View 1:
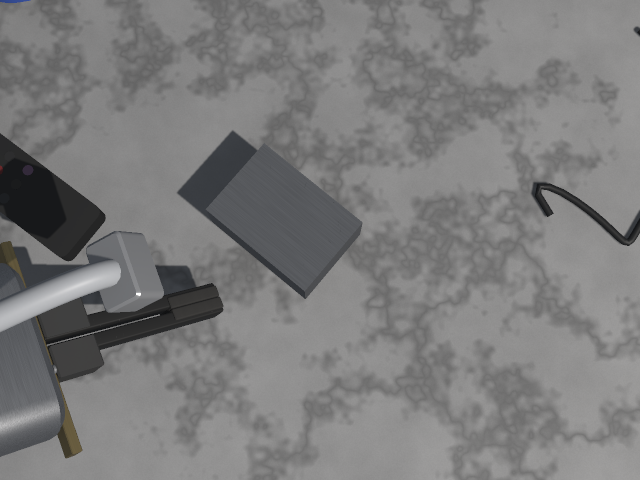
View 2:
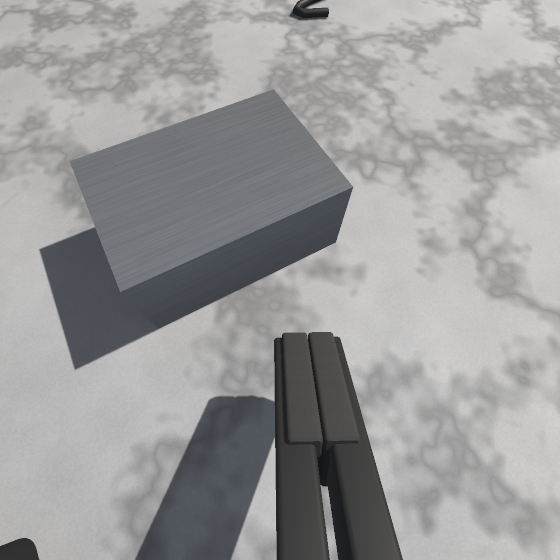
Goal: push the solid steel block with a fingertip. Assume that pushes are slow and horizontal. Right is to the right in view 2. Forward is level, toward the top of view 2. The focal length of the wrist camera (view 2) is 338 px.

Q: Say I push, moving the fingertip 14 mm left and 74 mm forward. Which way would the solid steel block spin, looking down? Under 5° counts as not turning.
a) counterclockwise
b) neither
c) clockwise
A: a

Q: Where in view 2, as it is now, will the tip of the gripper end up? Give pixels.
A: [264, 166]

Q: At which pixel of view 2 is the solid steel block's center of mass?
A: [217, 206]

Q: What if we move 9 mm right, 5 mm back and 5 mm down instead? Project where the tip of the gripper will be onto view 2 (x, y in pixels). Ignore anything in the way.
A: [335, 374]
